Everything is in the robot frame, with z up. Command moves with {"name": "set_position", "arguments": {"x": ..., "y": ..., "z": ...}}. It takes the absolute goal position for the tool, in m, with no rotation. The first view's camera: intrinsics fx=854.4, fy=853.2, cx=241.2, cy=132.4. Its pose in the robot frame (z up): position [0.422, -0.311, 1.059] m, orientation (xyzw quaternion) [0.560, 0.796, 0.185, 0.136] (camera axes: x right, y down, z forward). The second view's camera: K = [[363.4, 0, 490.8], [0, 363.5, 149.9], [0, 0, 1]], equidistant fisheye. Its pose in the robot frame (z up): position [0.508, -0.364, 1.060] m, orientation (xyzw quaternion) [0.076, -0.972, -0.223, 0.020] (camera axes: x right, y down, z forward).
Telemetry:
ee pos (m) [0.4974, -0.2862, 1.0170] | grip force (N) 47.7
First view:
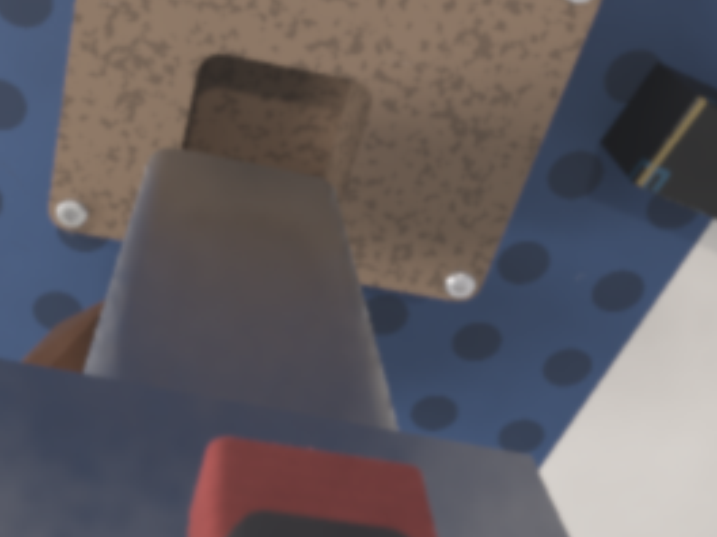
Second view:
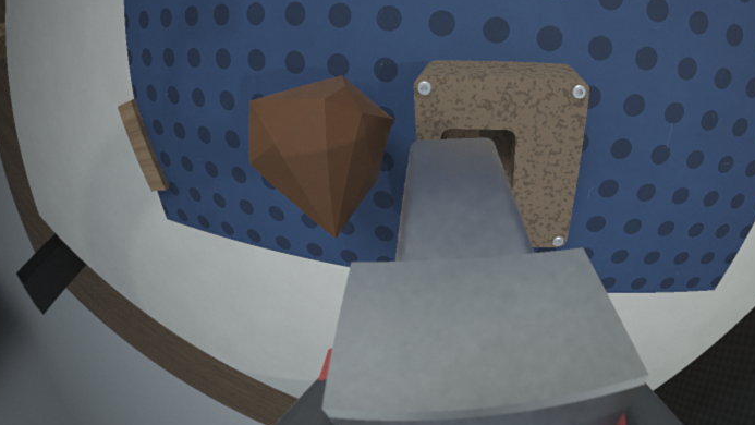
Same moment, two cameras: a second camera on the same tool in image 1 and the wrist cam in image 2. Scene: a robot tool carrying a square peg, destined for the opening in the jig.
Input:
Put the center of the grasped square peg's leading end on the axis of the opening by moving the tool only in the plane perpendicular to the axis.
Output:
{"name": "set_position", "arguments": {"x": 0.4862, "y": -0.2809, "z": 1.0170}}
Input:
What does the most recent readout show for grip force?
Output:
47.7 N
